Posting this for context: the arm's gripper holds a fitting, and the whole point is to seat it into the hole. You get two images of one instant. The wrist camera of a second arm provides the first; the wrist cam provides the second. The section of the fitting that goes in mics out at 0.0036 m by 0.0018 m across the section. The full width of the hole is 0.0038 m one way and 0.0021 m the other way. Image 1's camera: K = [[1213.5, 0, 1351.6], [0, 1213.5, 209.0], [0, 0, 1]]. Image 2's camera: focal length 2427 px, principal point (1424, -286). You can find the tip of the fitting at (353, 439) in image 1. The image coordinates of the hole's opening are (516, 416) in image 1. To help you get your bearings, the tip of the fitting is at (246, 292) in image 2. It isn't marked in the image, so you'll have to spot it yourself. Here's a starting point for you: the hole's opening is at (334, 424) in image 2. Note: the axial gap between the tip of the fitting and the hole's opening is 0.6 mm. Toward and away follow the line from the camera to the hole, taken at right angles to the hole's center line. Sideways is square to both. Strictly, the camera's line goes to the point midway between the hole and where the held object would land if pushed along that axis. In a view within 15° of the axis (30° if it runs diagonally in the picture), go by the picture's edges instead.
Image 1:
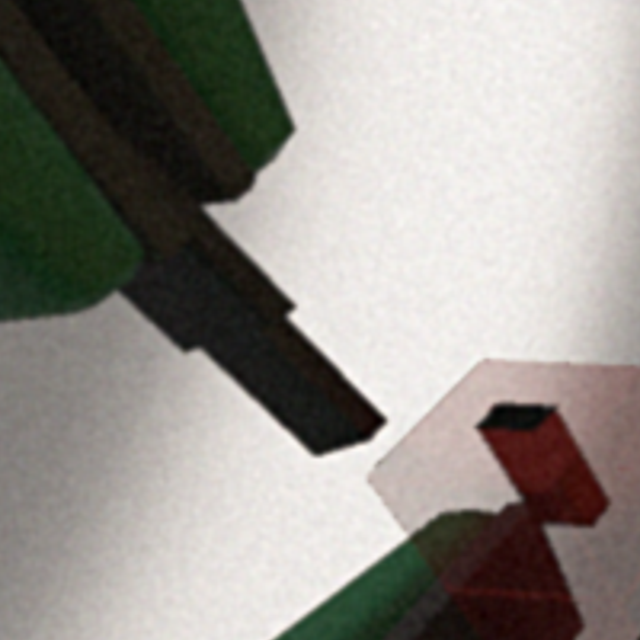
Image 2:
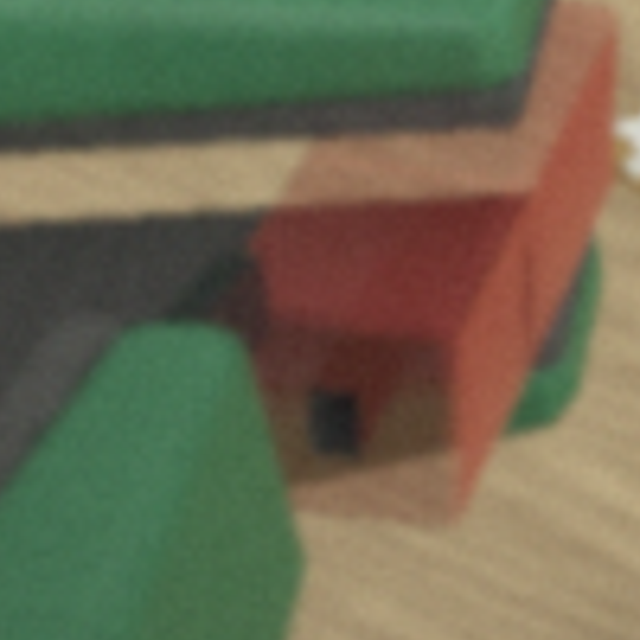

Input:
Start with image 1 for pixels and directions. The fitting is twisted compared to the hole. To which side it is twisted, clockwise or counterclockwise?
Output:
Counterclockwise

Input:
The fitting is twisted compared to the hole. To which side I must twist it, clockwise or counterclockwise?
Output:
Clockwise

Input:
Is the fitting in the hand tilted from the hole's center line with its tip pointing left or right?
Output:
Right

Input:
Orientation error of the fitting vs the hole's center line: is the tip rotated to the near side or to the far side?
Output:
Near side

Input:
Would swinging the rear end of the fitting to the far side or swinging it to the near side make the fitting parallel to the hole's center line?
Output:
Near side
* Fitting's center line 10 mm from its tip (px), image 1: (215, 304)
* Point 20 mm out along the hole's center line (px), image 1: (338, 119)
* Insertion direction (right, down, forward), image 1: [0.03, 0.82, 0.58]
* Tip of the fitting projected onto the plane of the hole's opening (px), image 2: (252, 281)
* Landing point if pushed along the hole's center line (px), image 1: (358, 447)
